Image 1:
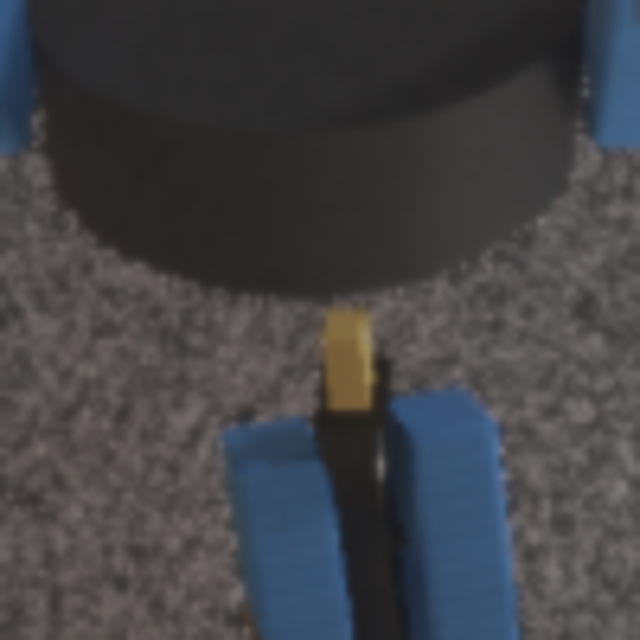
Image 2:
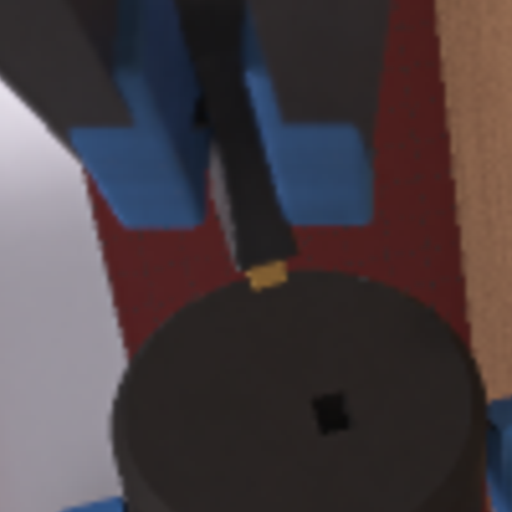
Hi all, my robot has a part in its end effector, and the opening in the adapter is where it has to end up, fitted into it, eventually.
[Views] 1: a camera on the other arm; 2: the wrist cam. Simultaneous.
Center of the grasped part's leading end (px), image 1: (344, 324)
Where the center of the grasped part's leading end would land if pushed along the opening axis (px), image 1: (336, 130)
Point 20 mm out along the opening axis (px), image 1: (281, 351)
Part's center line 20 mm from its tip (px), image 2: (238, 136)
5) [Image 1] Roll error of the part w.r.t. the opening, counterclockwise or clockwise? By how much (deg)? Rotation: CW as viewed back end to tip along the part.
Hard to tell from this view: somewhere between 3° clockwise and 33° counterclockwise. I'd look again from closer, or from another side.
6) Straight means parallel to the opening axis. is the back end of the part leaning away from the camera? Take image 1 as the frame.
no
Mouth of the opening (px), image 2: (333, 412)
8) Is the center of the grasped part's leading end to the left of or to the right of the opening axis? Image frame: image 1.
Right
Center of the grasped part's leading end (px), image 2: (264, 268)
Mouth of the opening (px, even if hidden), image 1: (267, 160)
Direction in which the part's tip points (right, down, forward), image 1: [-0.04, -0.78, -0.62]
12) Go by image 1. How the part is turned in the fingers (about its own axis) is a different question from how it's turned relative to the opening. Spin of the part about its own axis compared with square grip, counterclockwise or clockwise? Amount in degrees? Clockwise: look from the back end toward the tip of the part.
Unclear from this view: somewhere between 9° counterclockwise and 45° counterclockwise. I'd look again from closer, or from another side.
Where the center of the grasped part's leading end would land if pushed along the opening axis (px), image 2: (279, 395)
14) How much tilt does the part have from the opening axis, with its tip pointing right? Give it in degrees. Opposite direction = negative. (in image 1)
-3
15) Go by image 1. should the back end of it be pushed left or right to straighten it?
left
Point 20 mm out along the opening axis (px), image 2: (324, 289)
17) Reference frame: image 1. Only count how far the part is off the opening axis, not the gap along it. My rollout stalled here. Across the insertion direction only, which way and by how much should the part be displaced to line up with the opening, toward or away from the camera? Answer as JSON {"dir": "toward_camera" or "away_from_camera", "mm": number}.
{"dir": "toward_camera", "mm": 3.4}
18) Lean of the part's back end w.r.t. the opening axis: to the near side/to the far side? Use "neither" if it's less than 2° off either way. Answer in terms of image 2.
Near side
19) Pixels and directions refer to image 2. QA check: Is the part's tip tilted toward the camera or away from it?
The tip is tilted 6° away from the camera.
